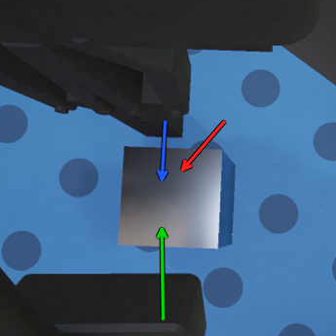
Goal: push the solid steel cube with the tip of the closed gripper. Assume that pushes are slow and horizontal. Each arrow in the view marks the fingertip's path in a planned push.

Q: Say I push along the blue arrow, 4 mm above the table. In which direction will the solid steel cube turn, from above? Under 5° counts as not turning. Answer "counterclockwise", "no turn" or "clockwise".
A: counterclockwise
